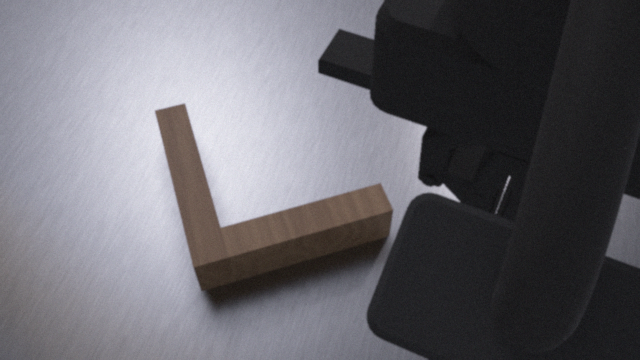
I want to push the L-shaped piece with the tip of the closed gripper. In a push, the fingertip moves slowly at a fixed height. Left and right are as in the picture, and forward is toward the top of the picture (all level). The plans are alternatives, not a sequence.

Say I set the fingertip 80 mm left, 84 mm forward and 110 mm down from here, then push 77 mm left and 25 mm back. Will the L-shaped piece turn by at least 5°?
No

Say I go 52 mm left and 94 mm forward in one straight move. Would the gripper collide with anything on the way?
No.

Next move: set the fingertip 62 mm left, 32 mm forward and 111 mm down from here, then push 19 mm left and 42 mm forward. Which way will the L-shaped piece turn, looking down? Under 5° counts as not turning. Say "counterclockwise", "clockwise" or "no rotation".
counterclockwise

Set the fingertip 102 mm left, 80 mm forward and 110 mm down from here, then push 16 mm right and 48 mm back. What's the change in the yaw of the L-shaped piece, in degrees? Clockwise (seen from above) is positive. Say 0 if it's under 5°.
0

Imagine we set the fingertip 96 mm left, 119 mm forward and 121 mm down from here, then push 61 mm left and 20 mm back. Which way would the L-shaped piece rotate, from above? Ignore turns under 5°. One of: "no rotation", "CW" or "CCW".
CCW

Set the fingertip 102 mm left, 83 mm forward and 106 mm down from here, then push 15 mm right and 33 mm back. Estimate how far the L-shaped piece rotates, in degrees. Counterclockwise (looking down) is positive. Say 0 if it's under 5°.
0

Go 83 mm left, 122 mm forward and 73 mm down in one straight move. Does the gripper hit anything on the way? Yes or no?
No
